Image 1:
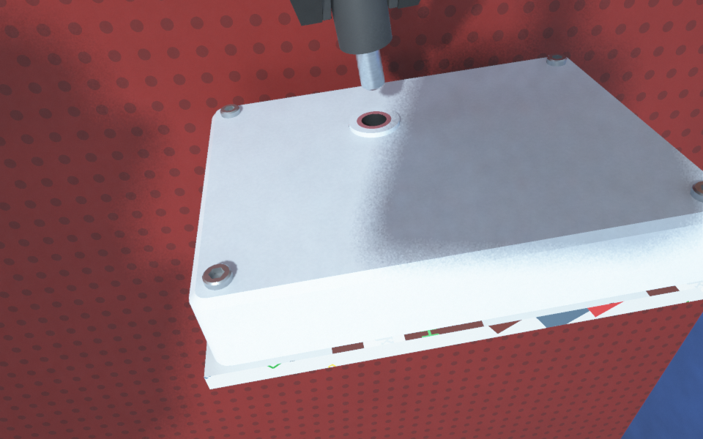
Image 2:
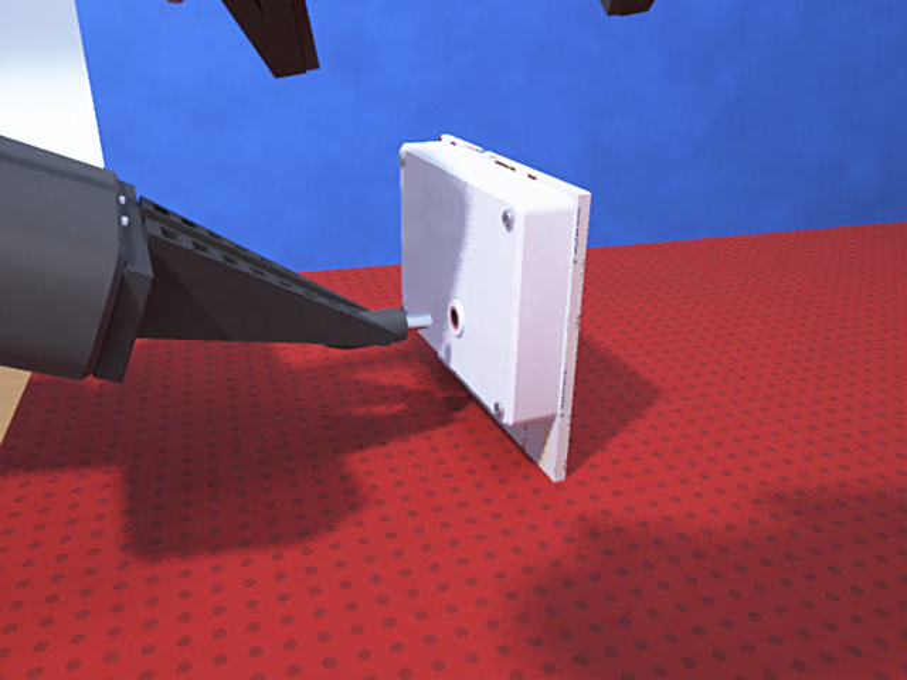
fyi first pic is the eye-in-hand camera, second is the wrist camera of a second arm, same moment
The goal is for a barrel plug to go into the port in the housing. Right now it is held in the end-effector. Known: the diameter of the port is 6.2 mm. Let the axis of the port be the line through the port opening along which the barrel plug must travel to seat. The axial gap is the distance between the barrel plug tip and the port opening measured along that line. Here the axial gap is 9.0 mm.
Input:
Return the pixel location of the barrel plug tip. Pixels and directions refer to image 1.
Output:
(373, 86)
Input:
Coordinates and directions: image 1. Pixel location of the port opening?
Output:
(373, 119)
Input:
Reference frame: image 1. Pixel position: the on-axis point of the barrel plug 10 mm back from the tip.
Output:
(366, 45)
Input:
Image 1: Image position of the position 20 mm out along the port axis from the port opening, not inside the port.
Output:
(367, 39)
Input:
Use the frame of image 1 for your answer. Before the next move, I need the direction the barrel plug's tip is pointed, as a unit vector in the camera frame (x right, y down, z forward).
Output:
[0.19, 0.71, 0.67]
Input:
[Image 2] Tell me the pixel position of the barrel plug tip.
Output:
(429, 319)
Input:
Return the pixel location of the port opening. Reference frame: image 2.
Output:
(454, 317)
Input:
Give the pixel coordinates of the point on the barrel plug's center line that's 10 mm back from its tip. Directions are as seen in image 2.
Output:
(403, 323)
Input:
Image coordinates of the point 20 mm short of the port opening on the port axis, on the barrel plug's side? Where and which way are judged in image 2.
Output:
(400, 326)
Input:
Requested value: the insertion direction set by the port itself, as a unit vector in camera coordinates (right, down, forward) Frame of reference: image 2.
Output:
[0.92, -0.15, 0.36]
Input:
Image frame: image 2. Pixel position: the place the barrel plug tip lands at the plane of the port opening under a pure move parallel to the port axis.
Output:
(454, 316)
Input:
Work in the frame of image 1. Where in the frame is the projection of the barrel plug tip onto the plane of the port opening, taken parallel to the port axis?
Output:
(376, 120)
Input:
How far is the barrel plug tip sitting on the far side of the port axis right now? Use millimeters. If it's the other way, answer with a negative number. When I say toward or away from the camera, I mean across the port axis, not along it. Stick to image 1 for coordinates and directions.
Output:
-0.4
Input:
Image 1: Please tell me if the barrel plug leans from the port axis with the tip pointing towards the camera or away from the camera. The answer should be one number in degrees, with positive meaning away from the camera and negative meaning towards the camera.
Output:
3
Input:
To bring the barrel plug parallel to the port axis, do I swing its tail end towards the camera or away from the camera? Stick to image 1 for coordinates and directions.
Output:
away
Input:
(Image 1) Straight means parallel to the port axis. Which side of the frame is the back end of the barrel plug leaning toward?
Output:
Left
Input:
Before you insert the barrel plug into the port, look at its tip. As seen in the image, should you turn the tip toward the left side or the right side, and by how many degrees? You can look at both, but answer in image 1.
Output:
The left side, 5 degrees
